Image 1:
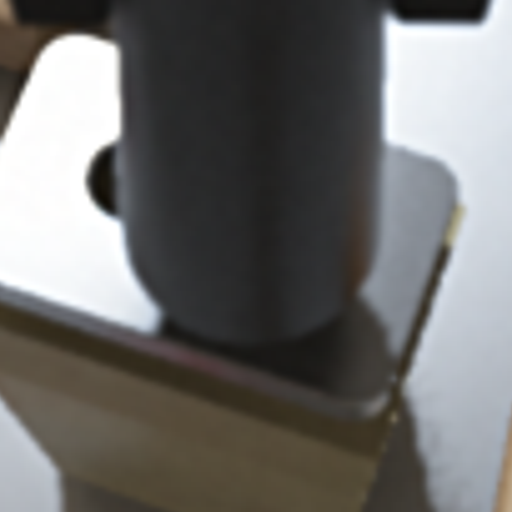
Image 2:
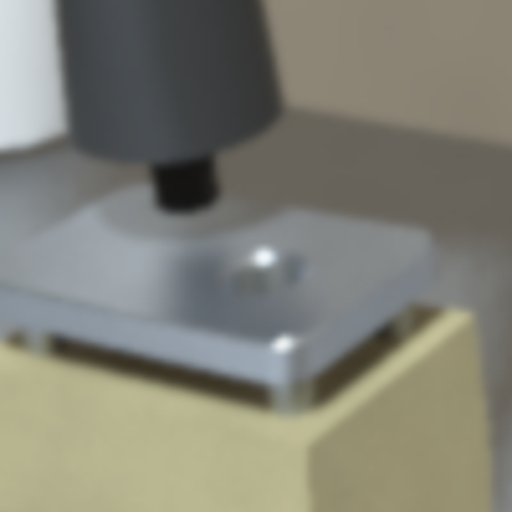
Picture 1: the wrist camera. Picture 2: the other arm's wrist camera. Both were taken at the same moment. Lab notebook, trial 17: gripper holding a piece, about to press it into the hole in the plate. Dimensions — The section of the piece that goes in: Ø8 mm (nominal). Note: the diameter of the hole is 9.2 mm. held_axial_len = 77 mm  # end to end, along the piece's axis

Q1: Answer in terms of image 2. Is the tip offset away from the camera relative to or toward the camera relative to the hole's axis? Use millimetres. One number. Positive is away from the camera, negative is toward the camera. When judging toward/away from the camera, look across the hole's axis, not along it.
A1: 15.5
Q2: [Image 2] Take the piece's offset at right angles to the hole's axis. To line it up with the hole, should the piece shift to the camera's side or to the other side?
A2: the camera's side
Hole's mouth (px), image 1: [131, 179]
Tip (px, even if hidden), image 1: [250, 267]
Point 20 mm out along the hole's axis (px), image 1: [122, 85]
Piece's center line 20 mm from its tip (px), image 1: [250, 176]
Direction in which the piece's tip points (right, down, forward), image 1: [0.00, 0.28, 0.96]
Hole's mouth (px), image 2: [264, 273]
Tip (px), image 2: [188, 201]
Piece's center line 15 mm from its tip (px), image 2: [170, 86]
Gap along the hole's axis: 3.7 mm
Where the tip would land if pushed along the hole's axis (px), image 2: [192, 229]
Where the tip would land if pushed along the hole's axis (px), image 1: [250, 281]
